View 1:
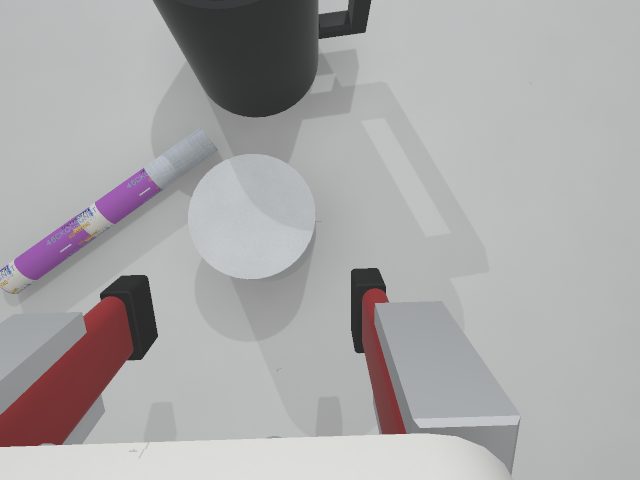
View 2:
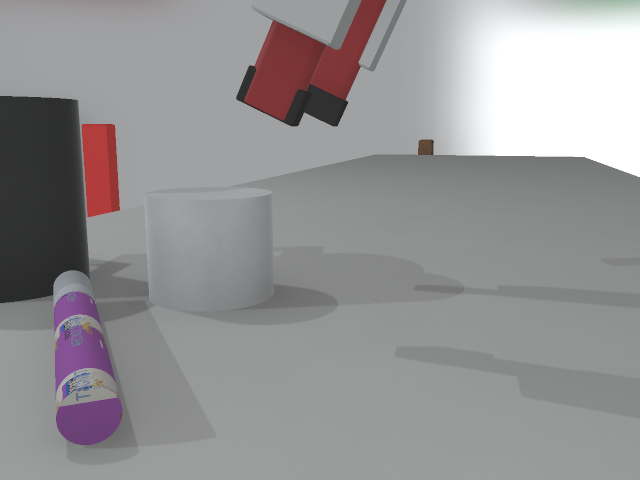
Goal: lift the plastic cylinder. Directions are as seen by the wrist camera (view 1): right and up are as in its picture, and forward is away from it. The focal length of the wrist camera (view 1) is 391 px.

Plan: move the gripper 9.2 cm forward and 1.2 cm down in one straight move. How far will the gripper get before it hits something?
About 8.1 cm

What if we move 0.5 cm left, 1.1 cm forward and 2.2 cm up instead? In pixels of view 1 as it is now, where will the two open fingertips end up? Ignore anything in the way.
(152, 245) and (336, 239)

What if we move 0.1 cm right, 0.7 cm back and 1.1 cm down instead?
(147, 343) and (354, 337)

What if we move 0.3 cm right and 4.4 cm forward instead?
(198, 291) and (349, 286)
